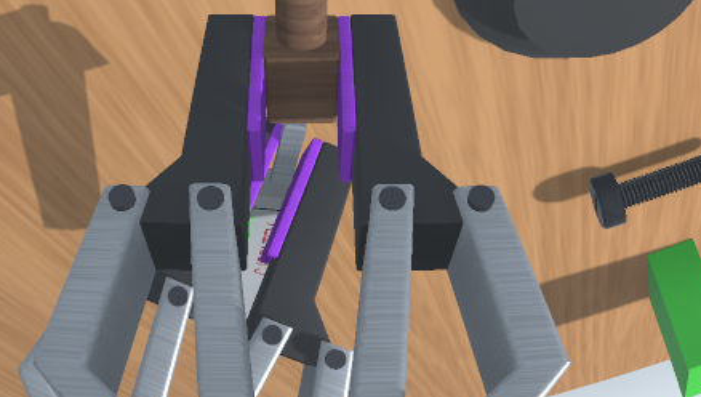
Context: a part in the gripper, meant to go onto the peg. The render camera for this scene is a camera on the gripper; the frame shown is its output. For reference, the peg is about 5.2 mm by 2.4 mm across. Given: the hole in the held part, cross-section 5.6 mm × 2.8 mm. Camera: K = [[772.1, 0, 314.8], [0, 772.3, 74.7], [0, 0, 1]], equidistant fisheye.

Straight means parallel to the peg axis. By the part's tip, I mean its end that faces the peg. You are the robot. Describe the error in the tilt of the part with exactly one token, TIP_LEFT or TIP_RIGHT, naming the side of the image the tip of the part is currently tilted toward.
TIP_RIGHT
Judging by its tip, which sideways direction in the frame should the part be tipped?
Left
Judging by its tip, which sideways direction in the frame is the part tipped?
Right
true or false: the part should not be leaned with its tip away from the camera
true
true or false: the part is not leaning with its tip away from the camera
false
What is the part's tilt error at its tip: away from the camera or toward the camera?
The tip is off by 2° away from the camera.
